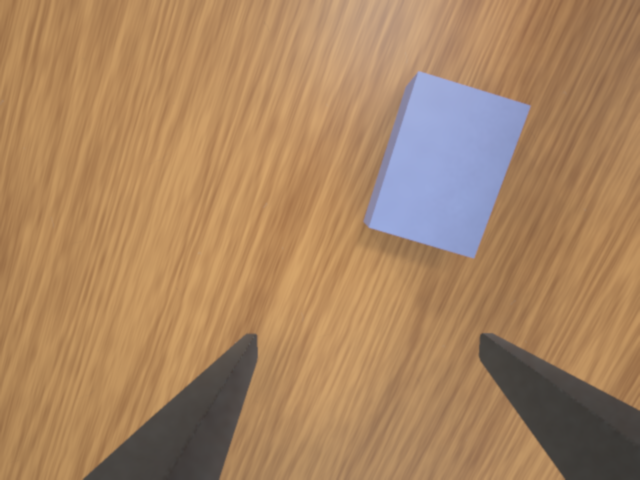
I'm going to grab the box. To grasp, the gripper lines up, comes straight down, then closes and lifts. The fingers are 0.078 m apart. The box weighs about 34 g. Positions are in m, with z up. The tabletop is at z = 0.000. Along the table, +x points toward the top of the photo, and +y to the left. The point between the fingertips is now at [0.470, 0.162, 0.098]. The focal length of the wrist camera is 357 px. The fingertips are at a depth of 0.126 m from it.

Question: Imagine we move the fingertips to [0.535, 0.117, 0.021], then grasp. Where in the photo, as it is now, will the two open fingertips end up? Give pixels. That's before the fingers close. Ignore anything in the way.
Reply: [365, 168] and [512, 166]

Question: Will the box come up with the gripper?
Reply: Yes.
